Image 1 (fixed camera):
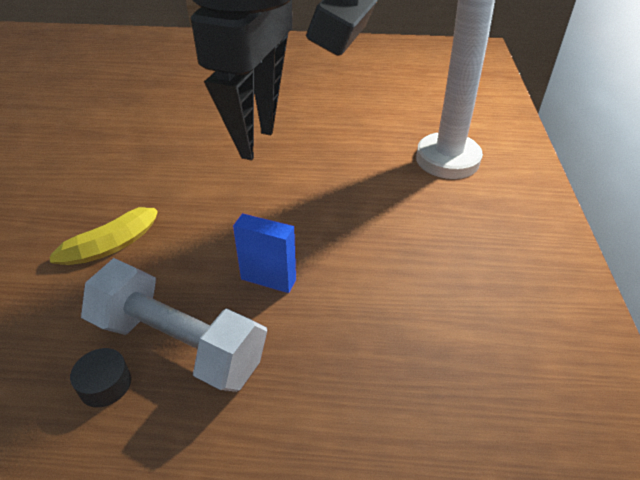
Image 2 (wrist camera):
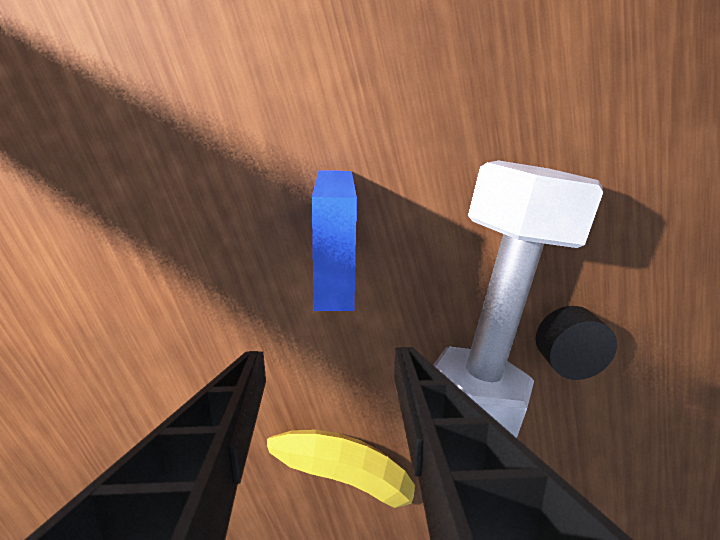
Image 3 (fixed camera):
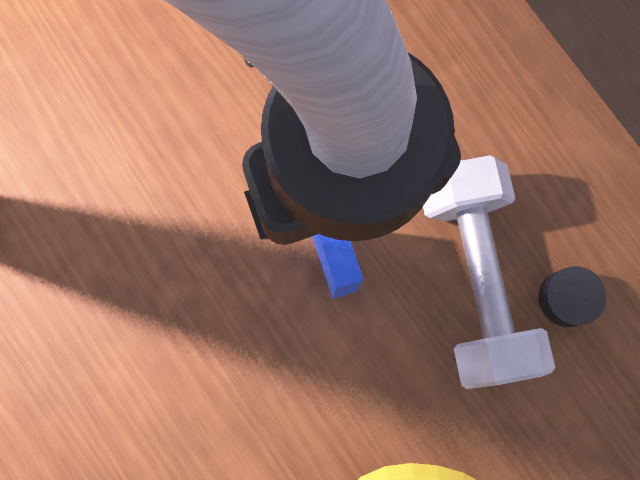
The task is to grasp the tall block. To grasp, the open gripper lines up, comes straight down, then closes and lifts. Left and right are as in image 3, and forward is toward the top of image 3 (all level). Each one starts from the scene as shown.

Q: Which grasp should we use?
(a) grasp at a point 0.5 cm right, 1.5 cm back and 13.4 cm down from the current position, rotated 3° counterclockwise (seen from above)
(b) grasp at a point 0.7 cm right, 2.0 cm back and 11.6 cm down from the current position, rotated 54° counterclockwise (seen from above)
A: (a)

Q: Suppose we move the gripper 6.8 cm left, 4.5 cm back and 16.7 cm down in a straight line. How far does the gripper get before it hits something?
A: All the way

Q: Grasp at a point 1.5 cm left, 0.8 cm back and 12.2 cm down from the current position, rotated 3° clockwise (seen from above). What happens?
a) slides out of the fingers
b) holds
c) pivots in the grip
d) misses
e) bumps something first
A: e

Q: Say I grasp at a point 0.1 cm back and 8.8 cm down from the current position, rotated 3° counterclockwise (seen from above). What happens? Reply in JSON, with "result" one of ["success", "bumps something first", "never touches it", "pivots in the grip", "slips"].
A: {"result": "never touches it"}

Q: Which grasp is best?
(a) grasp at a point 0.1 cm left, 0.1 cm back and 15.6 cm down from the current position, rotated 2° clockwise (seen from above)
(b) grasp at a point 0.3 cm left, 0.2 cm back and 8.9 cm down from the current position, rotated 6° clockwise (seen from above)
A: (a)
